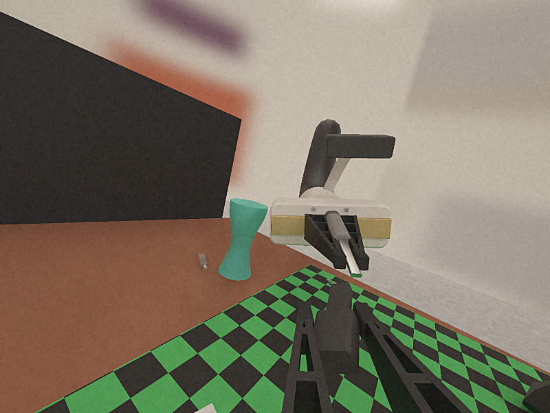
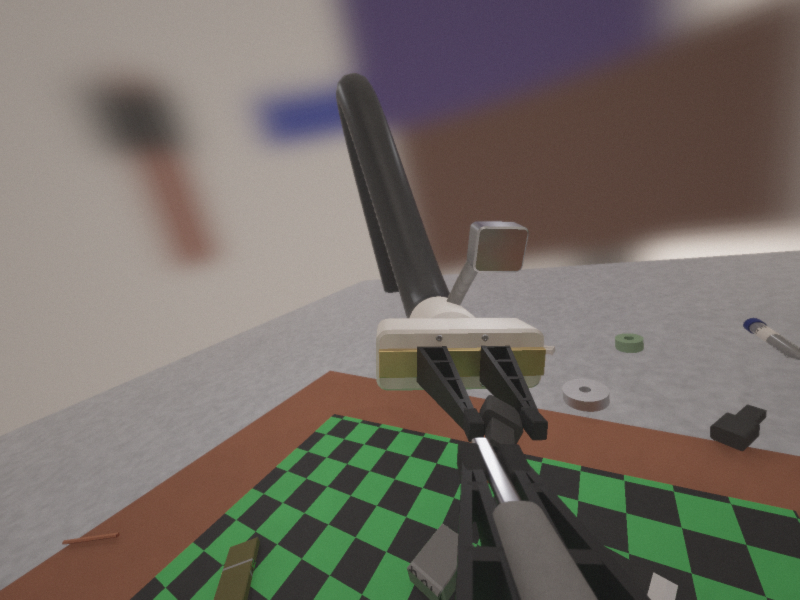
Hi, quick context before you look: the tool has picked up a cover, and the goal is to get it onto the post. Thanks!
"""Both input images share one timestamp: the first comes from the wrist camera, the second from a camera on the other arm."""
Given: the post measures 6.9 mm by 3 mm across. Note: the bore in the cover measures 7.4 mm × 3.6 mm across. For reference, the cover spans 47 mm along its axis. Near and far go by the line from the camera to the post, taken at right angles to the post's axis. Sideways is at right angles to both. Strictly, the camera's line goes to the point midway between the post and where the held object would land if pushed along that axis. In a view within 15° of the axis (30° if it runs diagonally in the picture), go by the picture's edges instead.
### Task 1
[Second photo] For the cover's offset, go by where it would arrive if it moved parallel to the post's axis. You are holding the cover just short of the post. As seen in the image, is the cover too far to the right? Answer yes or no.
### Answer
Yes
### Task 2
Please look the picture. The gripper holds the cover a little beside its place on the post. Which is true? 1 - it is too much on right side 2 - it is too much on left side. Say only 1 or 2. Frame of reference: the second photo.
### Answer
1
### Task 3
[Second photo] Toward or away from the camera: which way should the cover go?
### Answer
Toward the camera
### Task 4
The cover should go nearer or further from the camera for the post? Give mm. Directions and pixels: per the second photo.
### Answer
Nearer, 9.7 mm.
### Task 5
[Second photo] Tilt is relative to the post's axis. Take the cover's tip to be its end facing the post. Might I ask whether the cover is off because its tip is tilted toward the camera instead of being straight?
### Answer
Yes
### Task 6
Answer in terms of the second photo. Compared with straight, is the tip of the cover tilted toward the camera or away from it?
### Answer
The tip is tilted 8° toward the camera.
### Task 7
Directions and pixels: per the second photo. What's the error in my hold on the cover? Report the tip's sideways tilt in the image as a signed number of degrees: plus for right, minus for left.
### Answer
-14°
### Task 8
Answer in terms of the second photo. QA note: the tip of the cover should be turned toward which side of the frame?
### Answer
Right
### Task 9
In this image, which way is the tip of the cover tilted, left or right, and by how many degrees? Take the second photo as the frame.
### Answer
Left, 14 degrees
